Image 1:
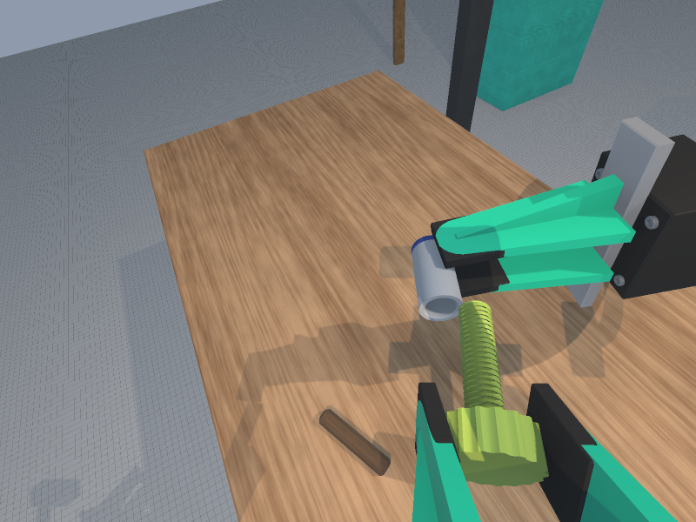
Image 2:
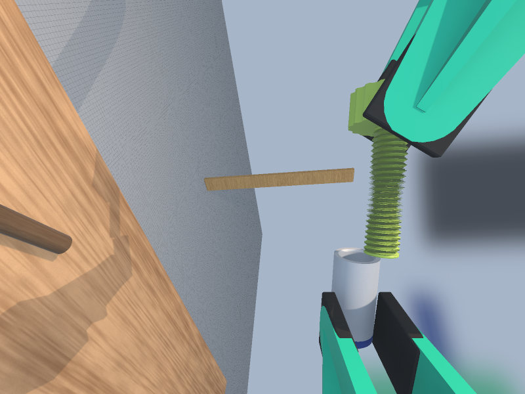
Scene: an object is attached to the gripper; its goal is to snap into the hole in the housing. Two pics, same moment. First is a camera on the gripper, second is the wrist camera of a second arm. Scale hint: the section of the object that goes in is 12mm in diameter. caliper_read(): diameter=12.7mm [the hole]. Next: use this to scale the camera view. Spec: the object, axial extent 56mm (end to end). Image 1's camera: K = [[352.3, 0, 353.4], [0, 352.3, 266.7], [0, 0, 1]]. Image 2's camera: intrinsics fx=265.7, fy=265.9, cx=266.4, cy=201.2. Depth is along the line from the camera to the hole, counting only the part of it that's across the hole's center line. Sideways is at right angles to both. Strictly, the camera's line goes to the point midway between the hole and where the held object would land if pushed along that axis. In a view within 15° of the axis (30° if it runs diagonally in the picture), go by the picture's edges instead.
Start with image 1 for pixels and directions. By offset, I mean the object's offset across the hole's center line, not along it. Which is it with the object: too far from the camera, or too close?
Too close to the camera, 2.5 mm.
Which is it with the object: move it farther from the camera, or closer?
Move it farther from the camera, 2.5 mm.
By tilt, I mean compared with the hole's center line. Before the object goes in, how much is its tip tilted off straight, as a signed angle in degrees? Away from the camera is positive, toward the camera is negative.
+4°
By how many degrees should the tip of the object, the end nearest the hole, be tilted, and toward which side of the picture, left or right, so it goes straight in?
7° to the left
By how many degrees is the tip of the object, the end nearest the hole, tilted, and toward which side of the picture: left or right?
7° to the right
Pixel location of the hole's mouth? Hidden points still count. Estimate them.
[441, 308]
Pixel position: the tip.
[474, 309]
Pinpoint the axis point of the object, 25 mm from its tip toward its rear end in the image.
[480, 368]
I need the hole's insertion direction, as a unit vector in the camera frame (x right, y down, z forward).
[0.02, -0.73, 0.68]
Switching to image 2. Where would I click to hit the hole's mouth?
[356, 255]
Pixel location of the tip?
[380, 254]
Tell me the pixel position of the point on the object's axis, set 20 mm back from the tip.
[385, 198]
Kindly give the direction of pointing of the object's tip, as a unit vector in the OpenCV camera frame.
[-0.06, 1.00, 0.04]
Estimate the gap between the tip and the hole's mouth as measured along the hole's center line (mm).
4.9
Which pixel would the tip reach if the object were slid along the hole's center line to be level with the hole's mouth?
[379, 267]
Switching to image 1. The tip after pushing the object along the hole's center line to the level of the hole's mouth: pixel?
[471, 299]
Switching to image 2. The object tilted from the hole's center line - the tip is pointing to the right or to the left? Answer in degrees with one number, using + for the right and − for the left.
1
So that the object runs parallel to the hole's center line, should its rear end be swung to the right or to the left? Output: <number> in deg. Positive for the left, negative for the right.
-1
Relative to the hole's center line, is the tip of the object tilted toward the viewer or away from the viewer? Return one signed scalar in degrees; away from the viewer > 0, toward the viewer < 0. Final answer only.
-8
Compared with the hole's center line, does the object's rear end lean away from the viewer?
yes
